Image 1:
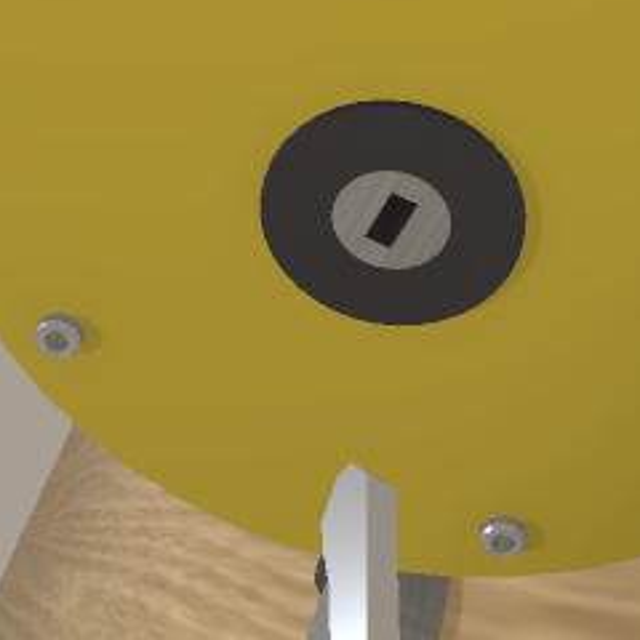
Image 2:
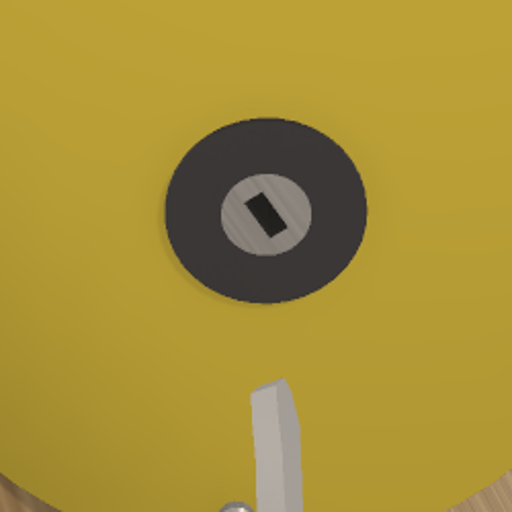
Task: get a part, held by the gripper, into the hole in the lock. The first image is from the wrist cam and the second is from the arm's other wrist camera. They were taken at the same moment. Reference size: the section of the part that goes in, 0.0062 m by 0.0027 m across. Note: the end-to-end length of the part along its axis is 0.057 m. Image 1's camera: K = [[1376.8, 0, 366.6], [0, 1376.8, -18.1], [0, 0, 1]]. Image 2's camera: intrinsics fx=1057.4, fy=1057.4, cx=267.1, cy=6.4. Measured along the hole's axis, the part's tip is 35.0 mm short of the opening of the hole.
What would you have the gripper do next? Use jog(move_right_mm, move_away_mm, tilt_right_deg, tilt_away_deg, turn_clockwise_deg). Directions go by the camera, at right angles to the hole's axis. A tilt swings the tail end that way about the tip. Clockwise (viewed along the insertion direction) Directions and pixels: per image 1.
jog(-0.8, 0.9, -6, 3, -9)
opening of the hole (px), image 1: [391, 220]
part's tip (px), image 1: [358, 477]
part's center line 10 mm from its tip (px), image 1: [357, 578]
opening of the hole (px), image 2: [266, 215]
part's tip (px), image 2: [275, 388]
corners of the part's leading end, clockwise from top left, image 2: [259, 386], [283, 377], [290, 390], [266, 398]
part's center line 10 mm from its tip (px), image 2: [275, 466]
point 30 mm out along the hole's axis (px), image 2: [272, 349]
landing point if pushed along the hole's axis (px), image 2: [267, 222]
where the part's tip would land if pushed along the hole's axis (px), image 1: [399, 215]
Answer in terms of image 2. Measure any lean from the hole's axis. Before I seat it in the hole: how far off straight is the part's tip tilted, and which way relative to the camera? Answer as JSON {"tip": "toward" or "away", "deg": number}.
{"tip": "toward", "deg": 6.9}
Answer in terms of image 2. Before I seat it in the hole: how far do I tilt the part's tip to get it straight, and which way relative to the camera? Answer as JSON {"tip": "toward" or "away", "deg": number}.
{"tip": "away", "deg": 6.9}
